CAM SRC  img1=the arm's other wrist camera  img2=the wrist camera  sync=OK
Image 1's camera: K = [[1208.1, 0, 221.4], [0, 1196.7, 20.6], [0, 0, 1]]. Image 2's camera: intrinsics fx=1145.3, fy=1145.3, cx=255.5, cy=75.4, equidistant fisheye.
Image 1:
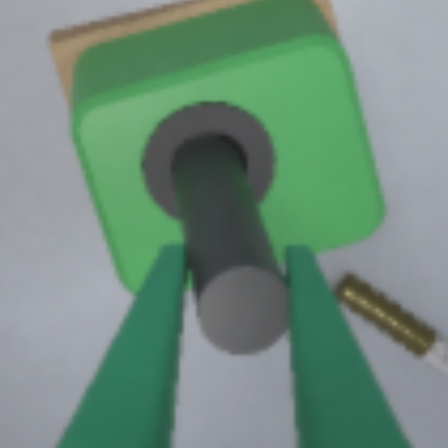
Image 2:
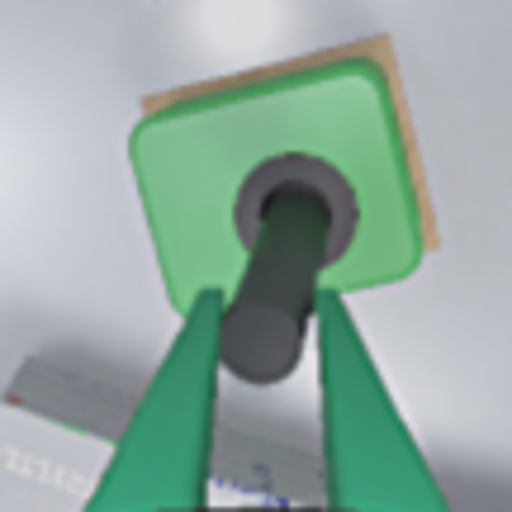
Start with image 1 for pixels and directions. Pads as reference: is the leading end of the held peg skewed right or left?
left

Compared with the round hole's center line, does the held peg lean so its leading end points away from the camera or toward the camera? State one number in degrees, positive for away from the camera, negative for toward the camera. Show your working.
If it were straight, the held peg would be seen about 25° from end-on
It's seen about 20° from end-on
Its back end leans 25 - 20 = 5° toward the camera, so its leading end points away from the camera
Answer: +5

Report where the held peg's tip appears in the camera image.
[206, 169]

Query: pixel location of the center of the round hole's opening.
[209, 166]

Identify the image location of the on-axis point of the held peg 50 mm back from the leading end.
[233, 270]

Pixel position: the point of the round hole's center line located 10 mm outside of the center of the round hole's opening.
[214, 187]

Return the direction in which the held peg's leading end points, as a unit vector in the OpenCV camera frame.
[-0.10, -0.21, 0.97]

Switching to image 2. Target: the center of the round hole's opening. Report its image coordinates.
[295, 215]

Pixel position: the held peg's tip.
[297, 222]

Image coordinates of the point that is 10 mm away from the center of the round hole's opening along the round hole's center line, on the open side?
[290, 225]

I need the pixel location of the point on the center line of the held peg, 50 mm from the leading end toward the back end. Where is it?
[270, 310]

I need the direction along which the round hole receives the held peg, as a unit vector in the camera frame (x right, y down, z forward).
[0.13, -0.09, 0.99]

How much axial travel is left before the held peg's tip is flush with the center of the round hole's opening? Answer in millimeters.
3.0 mm

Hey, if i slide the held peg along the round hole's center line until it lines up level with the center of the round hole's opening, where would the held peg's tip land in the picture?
[299, 219]

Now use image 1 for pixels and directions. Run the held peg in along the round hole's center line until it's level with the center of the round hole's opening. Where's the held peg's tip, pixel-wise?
[205, 163]
